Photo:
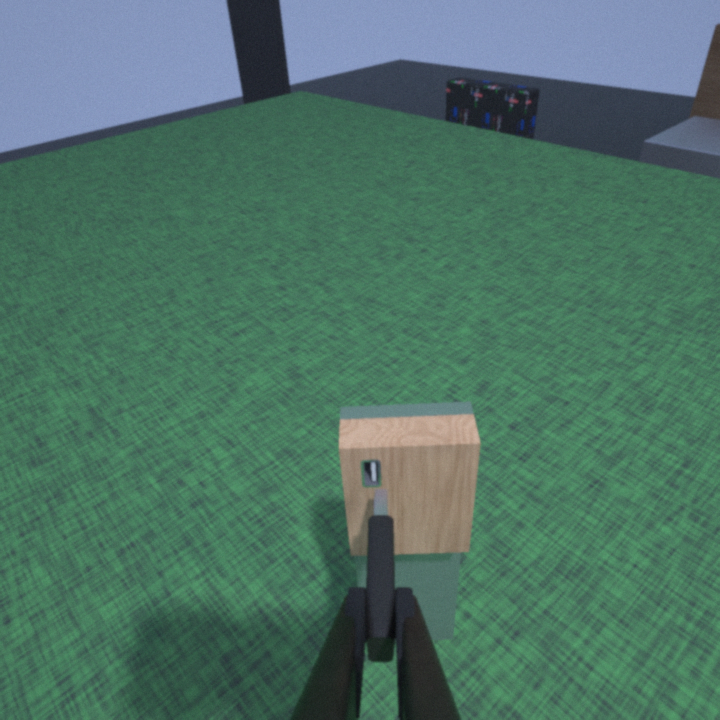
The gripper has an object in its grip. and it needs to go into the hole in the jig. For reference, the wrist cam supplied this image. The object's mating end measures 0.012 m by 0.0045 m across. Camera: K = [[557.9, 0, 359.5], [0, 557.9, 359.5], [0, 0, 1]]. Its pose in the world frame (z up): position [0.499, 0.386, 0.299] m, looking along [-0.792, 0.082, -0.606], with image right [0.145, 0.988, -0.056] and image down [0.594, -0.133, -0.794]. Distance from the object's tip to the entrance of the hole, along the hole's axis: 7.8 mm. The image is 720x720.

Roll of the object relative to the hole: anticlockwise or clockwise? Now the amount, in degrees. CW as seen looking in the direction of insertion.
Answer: Clockwise, 1°
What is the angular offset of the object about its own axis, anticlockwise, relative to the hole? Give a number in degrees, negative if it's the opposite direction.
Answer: -1
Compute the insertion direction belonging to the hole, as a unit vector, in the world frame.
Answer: [-0.99, 0.15, 0.00]
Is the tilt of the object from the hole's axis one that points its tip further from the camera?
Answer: Yes
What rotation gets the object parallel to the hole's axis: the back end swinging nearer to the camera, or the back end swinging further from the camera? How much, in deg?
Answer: Further, 5°
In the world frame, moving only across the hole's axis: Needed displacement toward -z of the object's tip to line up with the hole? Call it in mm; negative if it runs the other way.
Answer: -5.3
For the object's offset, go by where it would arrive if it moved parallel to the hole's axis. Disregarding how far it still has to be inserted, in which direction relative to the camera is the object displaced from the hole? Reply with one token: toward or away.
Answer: away
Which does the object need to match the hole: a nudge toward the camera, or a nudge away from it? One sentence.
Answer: It needs a nudge toward the camera.
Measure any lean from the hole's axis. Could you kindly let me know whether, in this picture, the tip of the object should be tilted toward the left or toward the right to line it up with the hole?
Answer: The tip should be tilted toward the left.
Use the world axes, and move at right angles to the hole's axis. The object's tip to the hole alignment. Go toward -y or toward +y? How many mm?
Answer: -y, 3.2 mm
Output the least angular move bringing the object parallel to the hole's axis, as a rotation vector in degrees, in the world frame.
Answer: [1, 5, 2]
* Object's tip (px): (381,501)
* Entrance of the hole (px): (371,473)
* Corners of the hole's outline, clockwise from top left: (363,461), (377,461), (378,485), (365,485)
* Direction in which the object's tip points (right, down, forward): [0.04, -0.54, 0.84]
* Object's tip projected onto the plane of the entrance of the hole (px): (380,483)
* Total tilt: 5°
